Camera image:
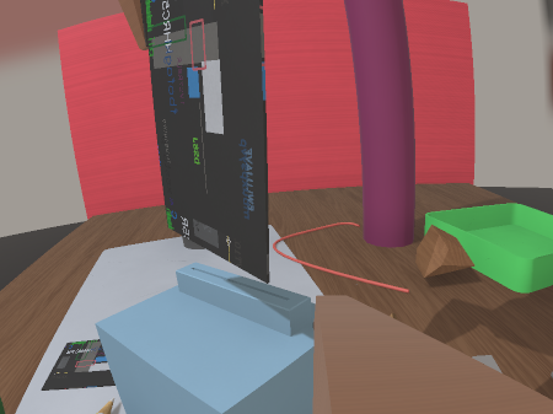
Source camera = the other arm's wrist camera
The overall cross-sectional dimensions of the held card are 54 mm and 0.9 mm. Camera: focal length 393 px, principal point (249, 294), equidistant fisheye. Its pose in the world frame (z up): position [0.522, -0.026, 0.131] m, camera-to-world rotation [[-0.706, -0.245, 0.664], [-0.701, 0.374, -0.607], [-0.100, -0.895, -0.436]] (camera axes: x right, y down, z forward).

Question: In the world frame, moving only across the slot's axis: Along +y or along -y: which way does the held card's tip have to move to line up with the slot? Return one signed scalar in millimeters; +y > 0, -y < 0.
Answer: -19.7
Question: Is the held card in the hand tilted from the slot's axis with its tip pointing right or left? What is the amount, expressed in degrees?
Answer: left, 3 deg
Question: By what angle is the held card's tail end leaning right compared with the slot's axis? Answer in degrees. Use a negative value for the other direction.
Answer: 3
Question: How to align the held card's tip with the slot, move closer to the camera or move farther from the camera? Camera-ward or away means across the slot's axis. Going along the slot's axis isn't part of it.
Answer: farther
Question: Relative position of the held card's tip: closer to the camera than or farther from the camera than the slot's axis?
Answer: closer
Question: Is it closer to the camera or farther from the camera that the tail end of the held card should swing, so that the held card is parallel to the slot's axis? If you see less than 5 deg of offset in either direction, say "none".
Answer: farther
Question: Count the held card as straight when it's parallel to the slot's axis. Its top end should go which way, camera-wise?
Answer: Away from the camera.
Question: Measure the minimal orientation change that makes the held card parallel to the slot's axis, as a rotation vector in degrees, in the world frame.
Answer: [2, 8, 0]
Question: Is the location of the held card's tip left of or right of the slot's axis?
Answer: left
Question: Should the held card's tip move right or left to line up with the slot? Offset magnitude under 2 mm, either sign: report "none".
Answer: right
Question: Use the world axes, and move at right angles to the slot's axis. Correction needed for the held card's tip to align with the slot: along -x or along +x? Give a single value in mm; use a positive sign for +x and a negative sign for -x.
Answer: 13.5
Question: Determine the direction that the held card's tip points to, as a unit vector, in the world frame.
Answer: [0.13, -0.04, -0.99]
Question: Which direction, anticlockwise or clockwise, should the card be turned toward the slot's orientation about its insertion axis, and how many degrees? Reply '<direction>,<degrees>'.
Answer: anticlockwise,6
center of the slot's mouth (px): (234, 281)
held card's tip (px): (210, 251)
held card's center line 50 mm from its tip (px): (197, 88)
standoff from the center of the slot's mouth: 21.7 mm
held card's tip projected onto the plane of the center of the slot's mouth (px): (219, 311)
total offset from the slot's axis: 23.9 mm
